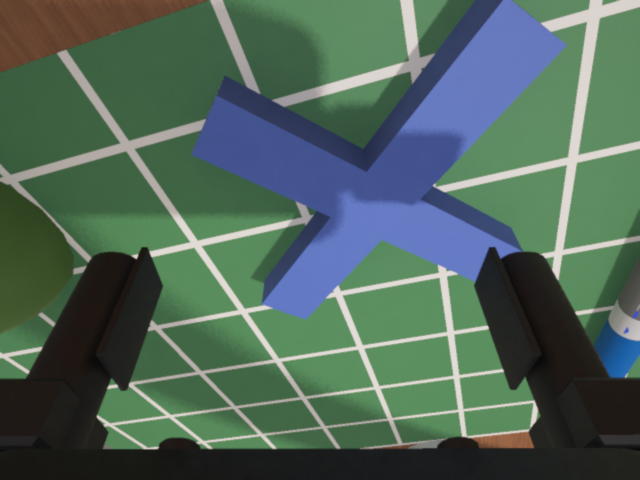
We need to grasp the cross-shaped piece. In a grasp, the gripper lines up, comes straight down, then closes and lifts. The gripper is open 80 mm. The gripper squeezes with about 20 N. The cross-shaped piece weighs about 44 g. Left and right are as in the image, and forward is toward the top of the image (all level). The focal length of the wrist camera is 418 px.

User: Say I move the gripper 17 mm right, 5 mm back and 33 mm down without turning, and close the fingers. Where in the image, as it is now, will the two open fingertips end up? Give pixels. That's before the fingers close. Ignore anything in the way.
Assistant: [244, 199] and [500, 199]

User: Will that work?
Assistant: Yes
